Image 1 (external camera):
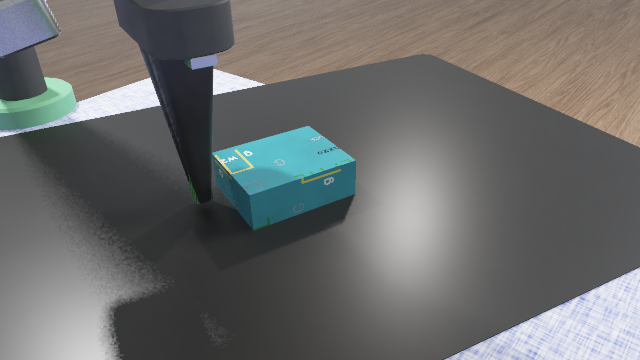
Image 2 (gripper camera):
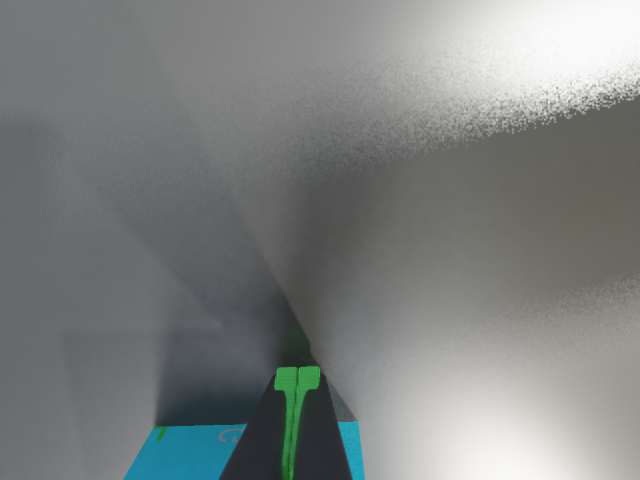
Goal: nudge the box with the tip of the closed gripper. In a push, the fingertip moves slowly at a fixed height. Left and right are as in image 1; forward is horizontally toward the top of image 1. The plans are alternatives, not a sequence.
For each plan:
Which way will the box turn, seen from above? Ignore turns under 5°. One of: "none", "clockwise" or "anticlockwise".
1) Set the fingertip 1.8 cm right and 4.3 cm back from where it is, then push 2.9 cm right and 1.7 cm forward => anticlockwise
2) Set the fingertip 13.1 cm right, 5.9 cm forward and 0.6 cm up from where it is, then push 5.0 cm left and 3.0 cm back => none
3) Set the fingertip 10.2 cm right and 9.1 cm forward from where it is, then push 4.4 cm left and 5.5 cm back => anticlockwise
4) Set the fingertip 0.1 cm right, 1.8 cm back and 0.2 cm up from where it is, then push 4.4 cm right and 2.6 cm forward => none
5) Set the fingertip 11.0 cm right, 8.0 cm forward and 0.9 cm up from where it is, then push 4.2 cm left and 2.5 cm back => anticlockwise
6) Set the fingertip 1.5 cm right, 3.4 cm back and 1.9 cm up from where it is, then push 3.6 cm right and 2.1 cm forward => anticlockwise
